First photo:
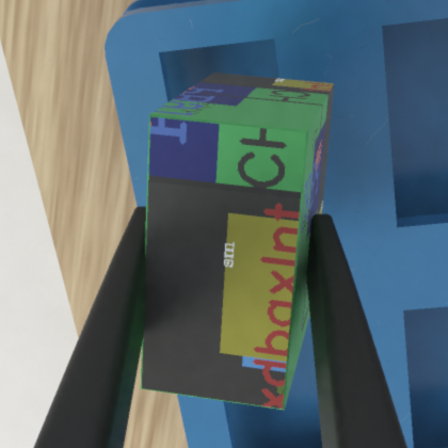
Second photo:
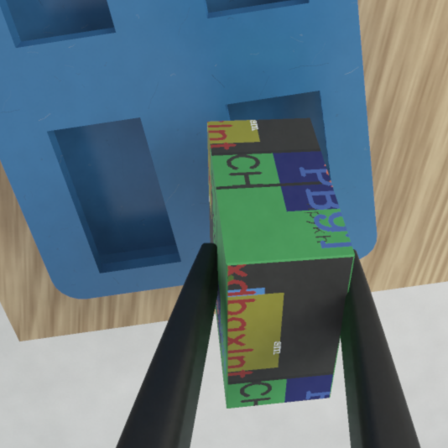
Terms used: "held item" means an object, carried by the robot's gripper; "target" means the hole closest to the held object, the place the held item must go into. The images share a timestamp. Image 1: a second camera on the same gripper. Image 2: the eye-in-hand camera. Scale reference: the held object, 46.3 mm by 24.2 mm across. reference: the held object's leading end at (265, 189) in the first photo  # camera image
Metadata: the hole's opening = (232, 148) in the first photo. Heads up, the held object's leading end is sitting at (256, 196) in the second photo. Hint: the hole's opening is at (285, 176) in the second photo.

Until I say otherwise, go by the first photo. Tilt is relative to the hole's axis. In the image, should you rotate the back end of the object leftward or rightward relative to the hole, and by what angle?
Rightward, 8°

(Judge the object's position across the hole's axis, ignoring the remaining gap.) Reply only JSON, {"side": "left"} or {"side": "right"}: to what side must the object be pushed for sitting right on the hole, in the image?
{"side": "left"}

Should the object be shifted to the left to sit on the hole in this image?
Yes

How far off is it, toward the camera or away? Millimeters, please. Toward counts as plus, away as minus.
-1.6 mm

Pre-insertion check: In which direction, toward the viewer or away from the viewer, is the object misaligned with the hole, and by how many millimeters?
Away from the viewer, 1.6 mm

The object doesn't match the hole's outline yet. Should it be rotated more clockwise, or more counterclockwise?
It should be rotated more counterclockwise.

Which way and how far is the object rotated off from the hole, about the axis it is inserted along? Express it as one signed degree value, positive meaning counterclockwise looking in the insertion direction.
-11°

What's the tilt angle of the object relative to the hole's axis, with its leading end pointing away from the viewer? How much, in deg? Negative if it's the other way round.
8

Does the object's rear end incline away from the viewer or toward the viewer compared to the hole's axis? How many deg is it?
Toward, 8°
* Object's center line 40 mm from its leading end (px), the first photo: (228, 252)
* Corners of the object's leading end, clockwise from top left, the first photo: (214, 72), (334, 83), (313, 299), (203, 285)
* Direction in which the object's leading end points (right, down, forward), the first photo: [0.16, -0.28, 0.95]
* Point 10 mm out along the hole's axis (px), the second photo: (287, 194)
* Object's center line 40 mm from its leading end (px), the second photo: (279, 313)
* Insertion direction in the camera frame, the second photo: [-0.06, -0.56, 0.83]
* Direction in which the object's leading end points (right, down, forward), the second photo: [-0.17, -0.68, 0.72]
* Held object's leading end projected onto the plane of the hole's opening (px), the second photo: (255, 168)
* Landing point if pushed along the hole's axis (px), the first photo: (268, 161)

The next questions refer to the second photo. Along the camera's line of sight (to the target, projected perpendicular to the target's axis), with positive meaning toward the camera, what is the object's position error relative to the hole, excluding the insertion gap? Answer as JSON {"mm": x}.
{"mm": 3.0}

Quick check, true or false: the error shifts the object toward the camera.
True
